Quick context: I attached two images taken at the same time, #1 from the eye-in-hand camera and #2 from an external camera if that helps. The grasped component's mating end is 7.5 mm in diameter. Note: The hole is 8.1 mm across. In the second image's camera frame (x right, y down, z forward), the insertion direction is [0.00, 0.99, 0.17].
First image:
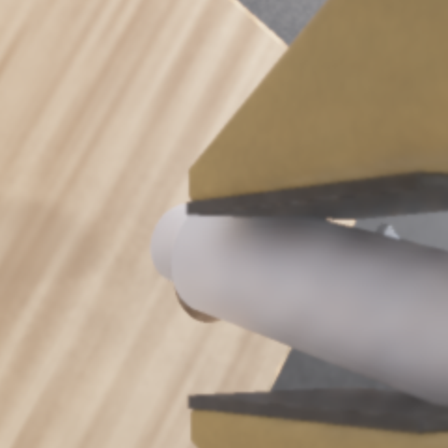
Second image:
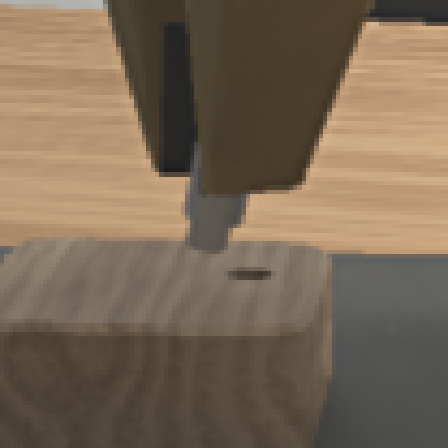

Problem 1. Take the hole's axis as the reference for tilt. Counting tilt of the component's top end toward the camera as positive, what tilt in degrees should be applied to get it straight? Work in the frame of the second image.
-10.0°

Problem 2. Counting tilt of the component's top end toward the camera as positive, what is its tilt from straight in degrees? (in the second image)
10.0°
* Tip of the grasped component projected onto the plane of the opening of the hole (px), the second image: (206, 274)
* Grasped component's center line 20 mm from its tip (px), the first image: (334, 292)
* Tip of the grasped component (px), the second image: (205, 244)
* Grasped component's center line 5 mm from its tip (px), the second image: (211, 218)
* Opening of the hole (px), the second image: (249, 274)
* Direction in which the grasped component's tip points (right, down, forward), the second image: [-0.22, 0.92, 0.32]
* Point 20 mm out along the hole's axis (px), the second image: (249, 161)

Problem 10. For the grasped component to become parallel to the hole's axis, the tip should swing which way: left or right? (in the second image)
Right

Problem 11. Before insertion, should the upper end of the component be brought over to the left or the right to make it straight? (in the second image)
left
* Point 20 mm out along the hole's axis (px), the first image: (340, 277)
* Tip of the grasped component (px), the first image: (180, 242)

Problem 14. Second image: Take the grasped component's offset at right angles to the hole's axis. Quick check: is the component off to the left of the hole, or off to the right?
It's off to the left.
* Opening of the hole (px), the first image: (208, 282)
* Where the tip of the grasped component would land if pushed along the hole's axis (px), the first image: (150, 244)

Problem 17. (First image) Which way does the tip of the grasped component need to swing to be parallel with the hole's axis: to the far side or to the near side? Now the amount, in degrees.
6.0° to the far side

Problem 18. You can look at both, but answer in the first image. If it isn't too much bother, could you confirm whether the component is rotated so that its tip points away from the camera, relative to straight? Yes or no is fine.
No
